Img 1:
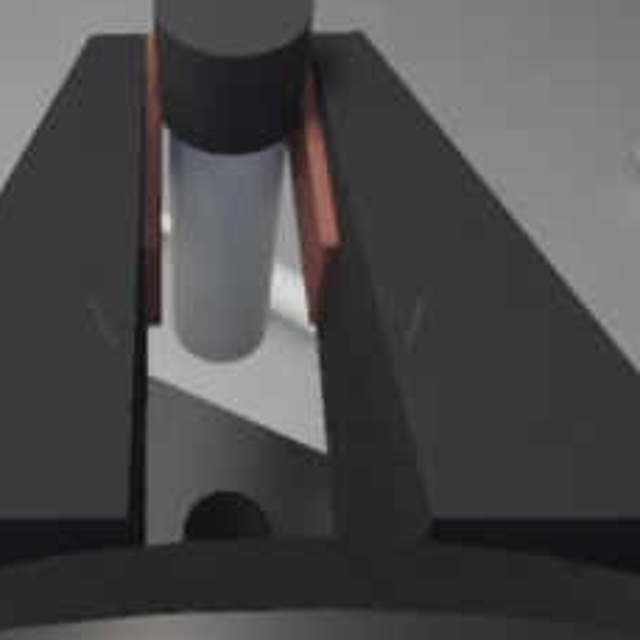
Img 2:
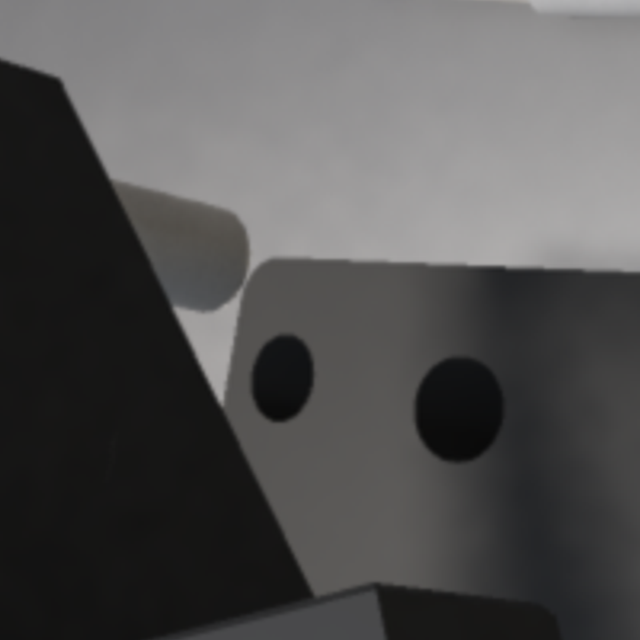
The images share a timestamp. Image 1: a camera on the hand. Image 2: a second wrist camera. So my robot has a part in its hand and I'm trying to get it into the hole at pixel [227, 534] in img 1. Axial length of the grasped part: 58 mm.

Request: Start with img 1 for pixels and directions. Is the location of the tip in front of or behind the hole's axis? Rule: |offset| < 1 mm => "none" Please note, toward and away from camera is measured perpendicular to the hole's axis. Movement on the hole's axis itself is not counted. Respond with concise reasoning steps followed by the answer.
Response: Img 1: tip at (219, 324), hole at (227, 534)
Img 2: tip at (217, 261), hole at (457, 409)
Let g be the gap along the axis, d the offset away from img 1's camera, and s the offset to the right in img 1
s ≈ -2.8 mm
In img 1 it looks 26.0 mm out along the axis: 0.39 g + 0.92 d + 0.02 s = 26.0
In img 2 it looks 28.9 mm out along the axis: 0.65 g + 0.3 d - 0.7 s = 28.9
Solving: g = 35.3 mm, d = 13.4 mm
So: Behind

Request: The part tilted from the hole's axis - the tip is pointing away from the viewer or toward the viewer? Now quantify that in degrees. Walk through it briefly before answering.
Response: If it were straight, the part would be seen about 33° from end-on
It's seen about 32° from end-on
Its rear end leans 33 - 32 = 1° toward the viewer, so its tip points away from the viewer
So: Away, 1°
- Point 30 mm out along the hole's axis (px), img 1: (234, 437)
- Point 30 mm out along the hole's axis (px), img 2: (277, 368)
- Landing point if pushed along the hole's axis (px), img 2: (424, 316)
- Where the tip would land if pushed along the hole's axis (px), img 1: (214, 449)
